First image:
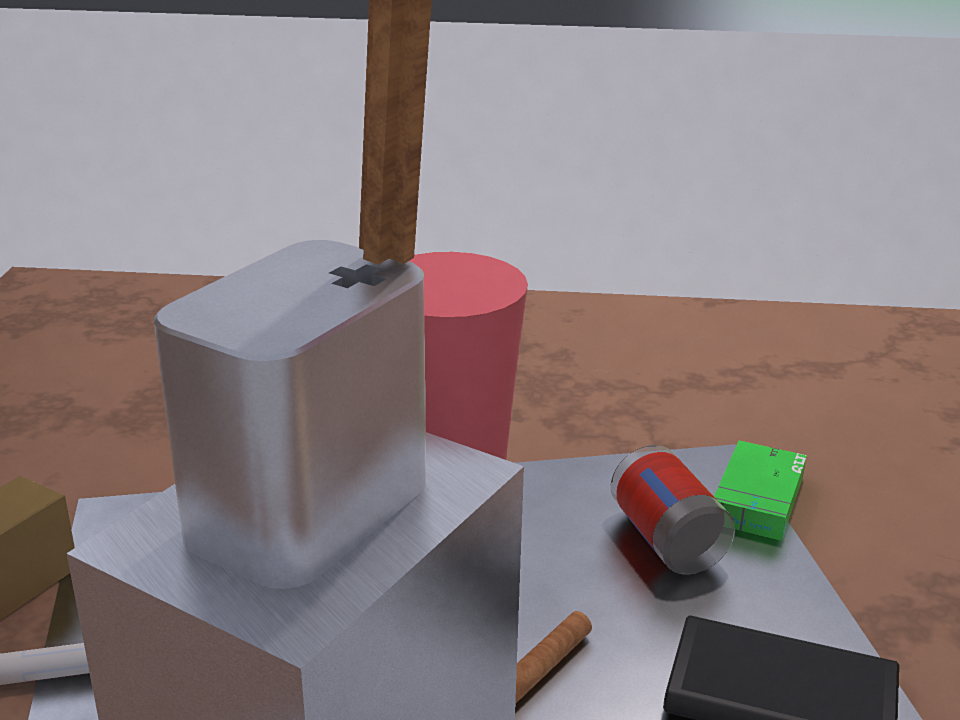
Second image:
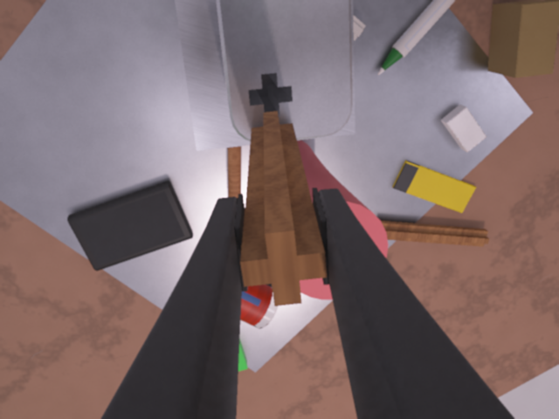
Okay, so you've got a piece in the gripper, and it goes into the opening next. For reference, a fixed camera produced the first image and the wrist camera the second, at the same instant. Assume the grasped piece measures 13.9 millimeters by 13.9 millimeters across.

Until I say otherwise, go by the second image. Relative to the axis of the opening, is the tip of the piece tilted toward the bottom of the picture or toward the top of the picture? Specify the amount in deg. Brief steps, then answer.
Tip at (272, 132)
50 mm back along its center line: (277, 183)
If it were straight, that would be at (295, 180)
The difference has a component of 2.4 px toward the bottom of the picture
At about 3.91 px/mm, that's 2.4 / 3.91 = 0.6 mm
Its tail end leans asin(0.6 / 50) = 1° that way, so its tip points toward the top of the picture
Answer: 1° up
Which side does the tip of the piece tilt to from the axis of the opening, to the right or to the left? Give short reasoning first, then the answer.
Tip at (272, 132)
50 mm back along its center line: (277, 183)
If it were straight, that would be at (295, 180)
The difference has a component of 18.0 px to the left
At about 4.1 px/mm, that's 18.0 / 4.1 = 4.4 mm
Its tail end leans asin(4.4 / 50) = 5° that way, so its tip points to the right
Answer: Right
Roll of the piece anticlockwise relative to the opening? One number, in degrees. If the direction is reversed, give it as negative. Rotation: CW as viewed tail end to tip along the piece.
2
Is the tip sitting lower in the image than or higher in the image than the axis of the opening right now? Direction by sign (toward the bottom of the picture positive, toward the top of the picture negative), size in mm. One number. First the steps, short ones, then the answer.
Tip at (272, 132), opening at (270, 95)
Gap along the axis ≈ 2.2 mm
Pushed straight in, it lands at (272, 130)
Its miss has a component of 35.0 px toward the bottom of the picture
Scale that way ≈ 2.99 px/mm
Offset = 35.0 / 2.99 = 11.7 mm
Answer: 11.7
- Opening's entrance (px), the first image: (357, 276)
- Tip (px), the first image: (386, 253)
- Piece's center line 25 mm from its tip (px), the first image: (391, 160)
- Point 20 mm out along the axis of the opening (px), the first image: (354, 199)
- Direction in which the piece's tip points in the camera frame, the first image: [-0.09, 0.86, 0.51]
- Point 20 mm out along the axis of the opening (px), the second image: (277, 107)
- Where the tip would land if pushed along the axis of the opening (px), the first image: (386, 261)
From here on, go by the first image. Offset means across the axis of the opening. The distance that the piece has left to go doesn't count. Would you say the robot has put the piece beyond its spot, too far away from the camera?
Yes
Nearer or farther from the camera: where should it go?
nearer
